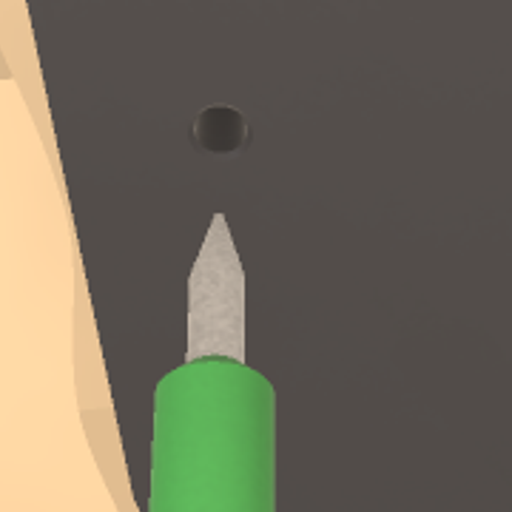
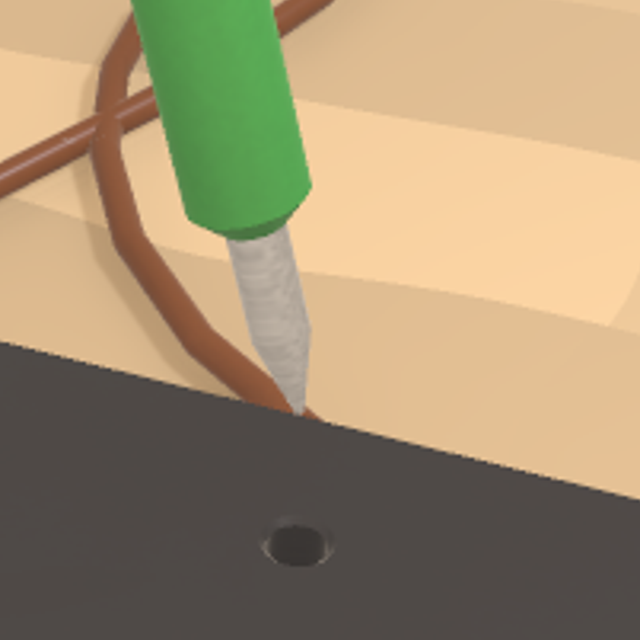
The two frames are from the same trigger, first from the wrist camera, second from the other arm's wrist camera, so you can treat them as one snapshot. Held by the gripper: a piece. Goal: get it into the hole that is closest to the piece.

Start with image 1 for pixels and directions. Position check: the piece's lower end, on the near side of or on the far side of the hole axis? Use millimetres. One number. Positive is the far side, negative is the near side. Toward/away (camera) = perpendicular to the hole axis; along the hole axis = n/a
0.6
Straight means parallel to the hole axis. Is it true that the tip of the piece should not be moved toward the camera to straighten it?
Yes
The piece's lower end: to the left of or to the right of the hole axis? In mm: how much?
right, 0.1 mm
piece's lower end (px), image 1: (219, 215)
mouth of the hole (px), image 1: (220, 132)
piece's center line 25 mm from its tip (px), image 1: (212, 487)
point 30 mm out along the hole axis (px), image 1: (213, 350)
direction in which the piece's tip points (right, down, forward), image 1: [-0.04, -0.81, 0.58]
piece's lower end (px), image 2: (299, 412)
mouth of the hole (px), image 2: (297, 540)
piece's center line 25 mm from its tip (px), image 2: (222, 90)
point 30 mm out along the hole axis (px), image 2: (325, 199)
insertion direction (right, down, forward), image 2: [-0.02, 0.74, 0.67]
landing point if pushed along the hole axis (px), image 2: (289, 538)
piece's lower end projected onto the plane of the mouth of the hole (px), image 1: (221, 138)
